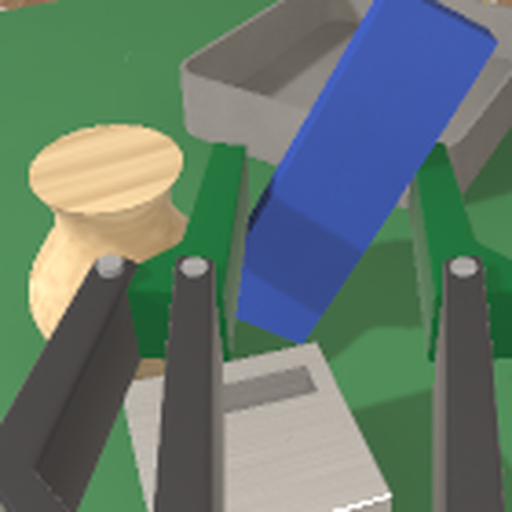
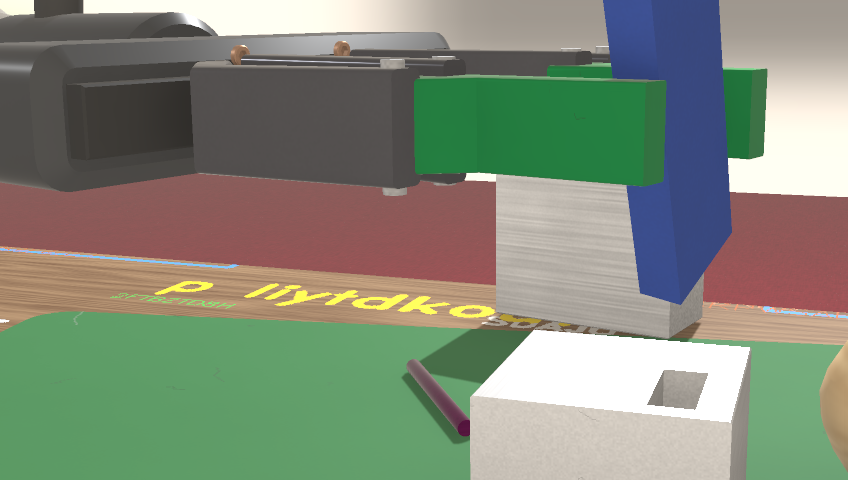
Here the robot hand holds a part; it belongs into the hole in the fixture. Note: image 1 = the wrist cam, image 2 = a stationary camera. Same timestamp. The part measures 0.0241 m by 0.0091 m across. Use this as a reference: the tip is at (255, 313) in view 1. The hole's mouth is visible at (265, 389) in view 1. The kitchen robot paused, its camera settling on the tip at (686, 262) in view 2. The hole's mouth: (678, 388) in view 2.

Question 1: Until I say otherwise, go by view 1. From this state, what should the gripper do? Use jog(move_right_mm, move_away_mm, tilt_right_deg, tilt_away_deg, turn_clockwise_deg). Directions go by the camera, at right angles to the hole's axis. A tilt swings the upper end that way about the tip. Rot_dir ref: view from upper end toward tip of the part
jog(0.8, -0.5, -29, -5, -19)
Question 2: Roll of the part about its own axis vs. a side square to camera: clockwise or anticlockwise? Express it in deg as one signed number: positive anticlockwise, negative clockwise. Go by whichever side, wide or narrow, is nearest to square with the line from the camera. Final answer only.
16
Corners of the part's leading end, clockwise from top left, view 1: (210, 282), (301, 320), (302, 344), (206, 305)
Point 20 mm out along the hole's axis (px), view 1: (260, 336)
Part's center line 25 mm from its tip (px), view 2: (678, 165)
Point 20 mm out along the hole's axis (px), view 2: (681, 296)
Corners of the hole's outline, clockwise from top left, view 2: (663, 369), (708, 373), (695, 409), (646, 404)
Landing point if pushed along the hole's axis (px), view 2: (682, 387)
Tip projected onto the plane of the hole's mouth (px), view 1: (262, 388)
